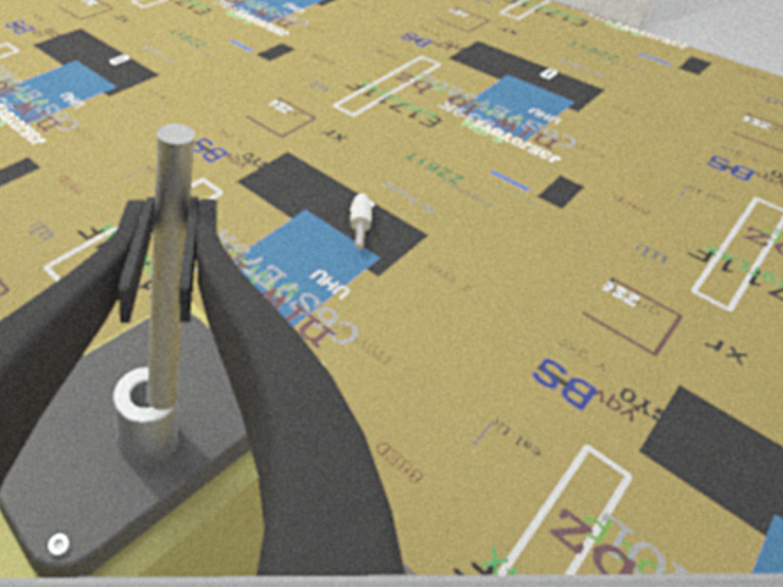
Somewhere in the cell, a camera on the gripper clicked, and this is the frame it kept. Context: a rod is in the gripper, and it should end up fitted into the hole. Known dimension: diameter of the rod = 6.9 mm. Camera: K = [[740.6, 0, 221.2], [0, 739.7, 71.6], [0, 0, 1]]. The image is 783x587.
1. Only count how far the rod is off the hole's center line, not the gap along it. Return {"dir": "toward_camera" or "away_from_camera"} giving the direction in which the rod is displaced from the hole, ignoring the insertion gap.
{"dir": "toward_camera"}
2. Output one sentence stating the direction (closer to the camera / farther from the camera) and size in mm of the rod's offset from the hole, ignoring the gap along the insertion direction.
The rod is 5.2 mm closer to the camera.
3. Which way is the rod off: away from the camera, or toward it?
toward
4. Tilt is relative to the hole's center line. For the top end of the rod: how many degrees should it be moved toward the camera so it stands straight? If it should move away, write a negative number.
+3°
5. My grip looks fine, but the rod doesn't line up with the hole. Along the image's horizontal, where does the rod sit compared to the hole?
To the right of it.
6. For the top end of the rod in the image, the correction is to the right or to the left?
left
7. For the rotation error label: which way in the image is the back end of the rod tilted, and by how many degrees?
Right, 3°
